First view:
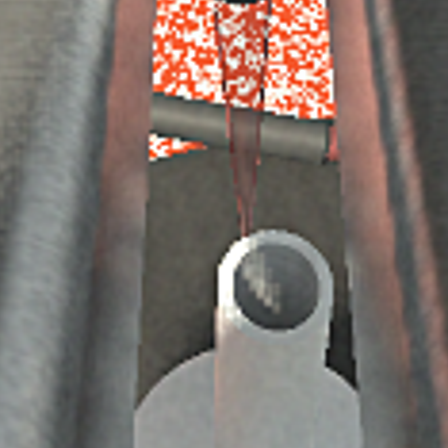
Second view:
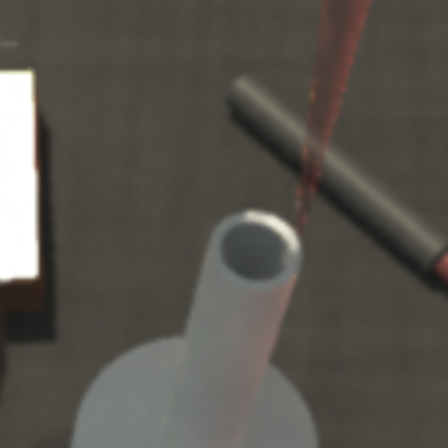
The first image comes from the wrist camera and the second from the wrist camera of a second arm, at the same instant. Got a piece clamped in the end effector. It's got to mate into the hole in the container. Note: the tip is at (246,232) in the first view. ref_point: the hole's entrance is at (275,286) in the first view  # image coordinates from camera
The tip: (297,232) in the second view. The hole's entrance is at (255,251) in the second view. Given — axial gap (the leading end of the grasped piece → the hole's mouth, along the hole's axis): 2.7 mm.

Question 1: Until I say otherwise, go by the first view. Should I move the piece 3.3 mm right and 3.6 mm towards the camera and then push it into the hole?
No. Tilt the piece's rear end 4.3° away from the camera, pivoting on its tip. Then make that move, and push it straight in.
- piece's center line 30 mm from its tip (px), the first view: (243,72)
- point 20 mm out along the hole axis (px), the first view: (285,174)
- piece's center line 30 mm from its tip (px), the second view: (332,63)
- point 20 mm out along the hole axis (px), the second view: (284,153)
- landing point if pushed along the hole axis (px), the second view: (293,244)
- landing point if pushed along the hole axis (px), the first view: (245,246)
